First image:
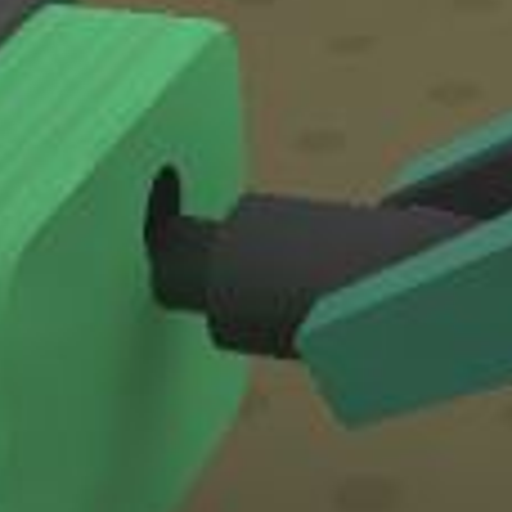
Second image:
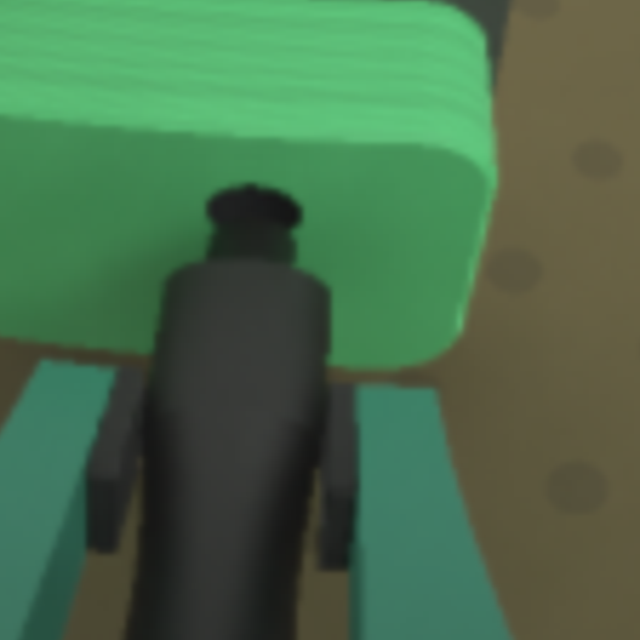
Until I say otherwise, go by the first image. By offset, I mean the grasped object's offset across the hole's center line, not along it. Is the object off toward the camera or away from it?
away

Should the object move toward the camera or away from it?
toward

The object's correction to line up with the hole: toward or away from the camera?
Toward

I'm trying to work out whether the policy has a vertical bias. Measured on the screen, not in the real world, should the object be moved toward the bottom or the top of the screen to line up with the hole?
Top

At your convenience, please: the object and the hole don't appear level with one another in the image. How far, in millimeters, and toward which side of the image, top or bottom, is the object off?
Toward the bottom, 3.4 mm

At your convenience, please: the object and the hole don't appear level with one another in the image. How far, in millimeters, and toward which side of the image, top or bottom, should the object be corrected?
Toward the top, 3.4 mm
